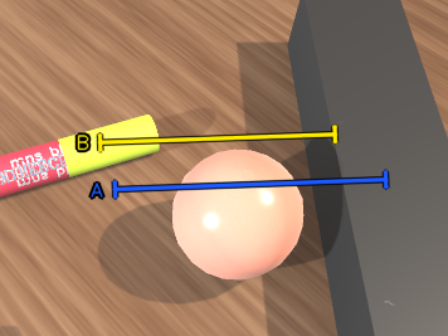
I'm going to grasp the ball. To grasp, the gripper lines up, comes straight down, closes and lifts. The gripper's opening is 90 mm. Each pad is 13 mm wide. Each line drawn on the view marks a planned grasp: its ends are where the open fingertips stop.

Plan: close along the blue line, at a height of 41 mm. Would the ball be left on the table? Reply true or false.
true
